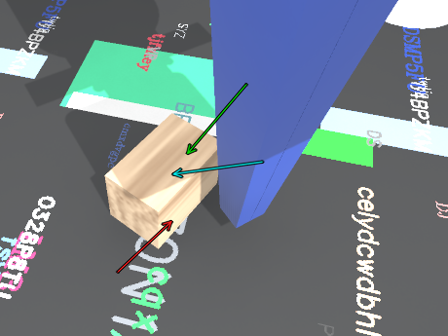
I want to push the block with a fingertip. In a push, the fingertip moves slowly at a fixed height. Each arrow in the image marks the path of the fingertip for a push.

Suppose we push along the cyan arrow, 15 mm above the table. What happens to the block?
It slides, and turns counterclockwise by about 30° (seen from above).
